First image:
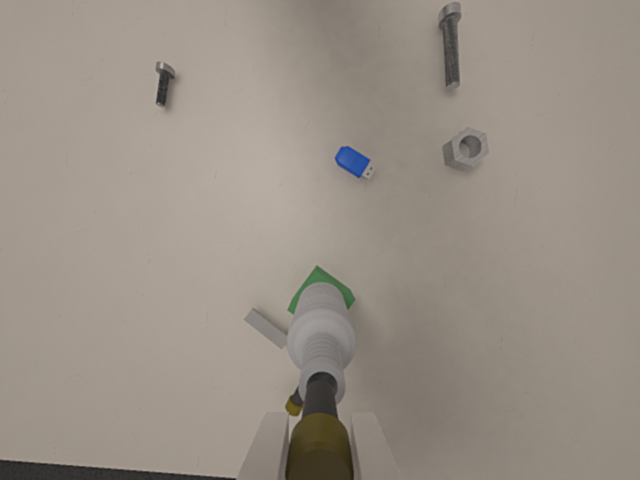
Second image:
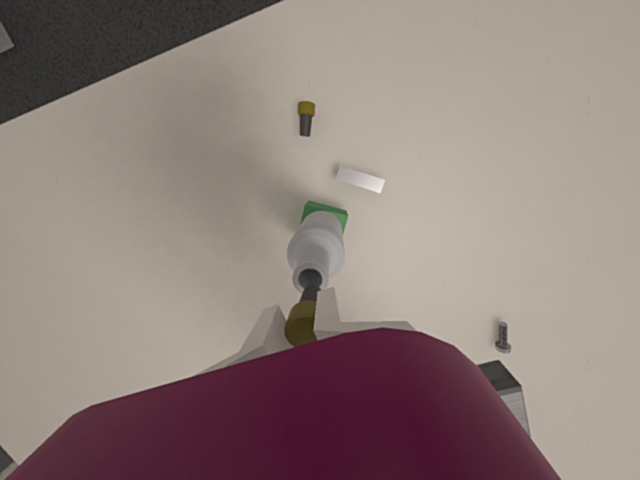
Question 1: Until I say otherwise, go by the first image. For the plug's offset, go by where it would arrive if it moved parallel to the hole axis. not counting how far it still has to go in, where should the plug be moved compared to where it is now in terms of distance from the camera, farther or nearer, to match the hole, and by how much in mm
farther, 4 mm
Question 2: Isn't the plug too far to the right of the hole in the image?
No
